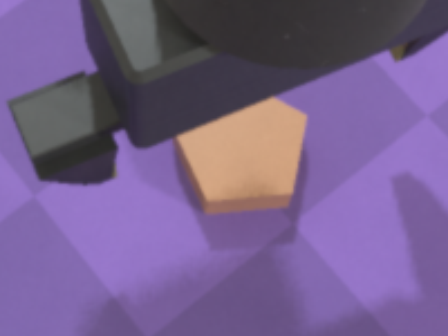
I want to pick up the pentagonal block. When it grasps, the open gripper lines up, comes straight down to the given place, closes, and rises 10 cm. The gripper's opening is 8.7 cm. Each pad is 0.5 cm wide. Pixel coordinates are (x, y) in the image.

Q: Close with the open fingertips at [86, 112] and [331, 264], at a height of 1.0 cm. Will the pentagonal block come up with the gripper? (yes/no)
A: no
